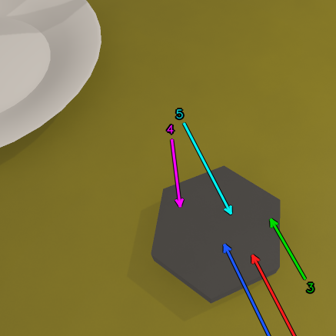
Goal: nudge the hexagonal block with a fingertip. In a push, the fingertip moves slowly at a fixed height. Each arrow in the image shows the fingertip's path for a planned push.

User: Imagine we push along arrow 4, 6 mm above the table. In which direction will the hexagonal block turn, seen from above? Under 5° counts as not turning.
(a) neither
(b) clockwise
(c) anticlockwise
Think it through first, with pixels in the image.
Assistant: The push goes from [171, 140] to [180, 205].
In the image, it goes mostly down.
The center of mass is at [217, 229].
The push's line passes left of the center of mass.
Pushing down, left of the center of mass, turns it counterclockwise.
Answer: c
